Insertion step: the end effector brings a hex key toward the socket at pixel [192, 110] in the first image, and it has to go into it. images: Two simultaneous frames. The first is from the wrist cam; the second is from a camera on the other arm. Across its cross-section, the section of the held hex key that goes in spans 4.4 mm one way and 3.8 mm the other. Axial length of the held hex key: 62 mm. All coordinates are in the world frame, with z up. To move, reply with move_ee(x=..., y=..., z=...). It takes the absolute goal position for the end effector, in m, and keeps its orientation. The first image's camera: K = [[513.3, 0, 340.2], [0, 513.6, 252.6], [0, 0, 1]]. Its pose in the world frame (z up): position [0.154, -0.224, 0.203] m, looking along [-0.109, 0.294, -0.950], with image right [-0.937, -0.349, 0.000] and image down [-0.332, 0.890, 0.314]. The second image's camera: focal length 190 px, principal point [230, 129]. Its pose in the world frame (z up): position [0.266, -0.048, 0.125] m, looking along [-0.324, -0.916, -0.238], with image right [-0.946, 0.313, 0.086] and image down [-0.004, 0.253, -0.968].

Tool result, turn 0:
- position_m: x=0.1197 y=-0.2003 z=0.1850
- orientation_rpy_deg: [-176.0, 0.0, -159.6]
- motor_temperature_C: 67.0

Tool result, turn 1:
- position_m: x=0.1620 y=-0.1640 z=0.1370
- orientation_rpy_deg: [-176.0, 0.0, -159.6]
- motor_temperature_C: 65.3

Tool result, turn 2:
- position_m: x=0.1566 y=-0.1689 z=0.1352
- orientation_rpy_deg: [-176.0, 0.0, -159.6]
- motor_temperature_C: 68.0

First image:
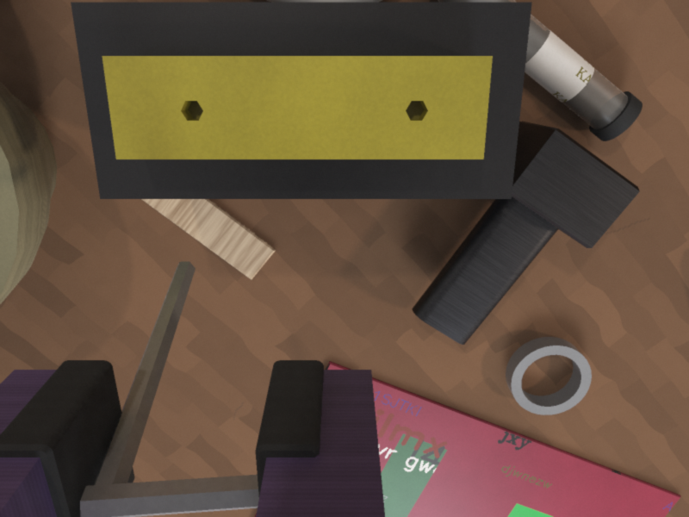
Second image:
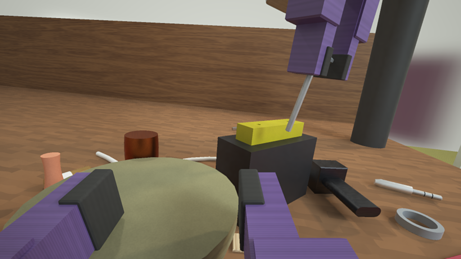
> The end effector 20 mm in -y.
move_ee(x=0.1566, y=-0.1889, z=0.1352)
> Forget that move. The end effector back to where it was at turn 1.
move_ee(x=0.1620, y=-0.1640, z=0.1370)
